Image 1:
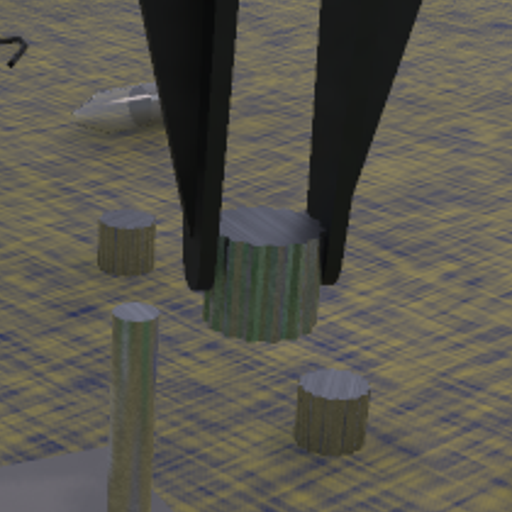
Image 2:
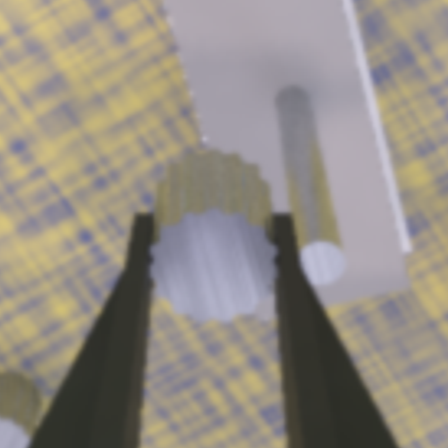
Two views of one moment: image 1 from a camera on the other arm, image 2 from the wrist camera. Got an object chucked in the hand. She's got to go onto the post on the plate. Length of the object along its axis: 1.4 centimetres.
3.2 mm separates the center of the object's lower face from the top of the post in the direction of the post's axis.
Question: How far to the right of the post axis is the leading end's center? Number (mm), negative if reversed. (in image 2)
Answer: -14

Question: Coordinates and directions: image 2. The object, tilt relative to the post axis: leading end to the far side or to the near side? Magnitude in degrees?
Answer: 0.0°

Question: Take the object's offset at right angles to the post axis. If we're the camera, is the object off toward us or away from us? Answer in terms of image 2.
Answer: toward us

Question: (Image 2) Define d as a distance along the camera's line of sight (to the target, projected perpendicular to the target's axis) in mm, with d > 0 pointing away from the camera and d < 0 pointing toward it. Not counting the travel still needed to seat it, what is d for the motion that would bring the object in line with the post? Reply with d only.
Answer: 14
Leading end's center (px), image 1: (259, 319)
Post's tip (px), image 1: (135, 311)
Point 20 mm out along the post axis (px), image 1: (140, 183)
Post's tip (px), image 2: (321, 263)
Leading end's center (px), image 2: (213, 201)
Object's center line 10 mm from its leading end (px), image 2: (213, 245)
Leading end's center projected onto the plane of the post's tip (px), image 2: (213, 188)
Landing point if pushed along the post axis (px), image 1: (257, 340)
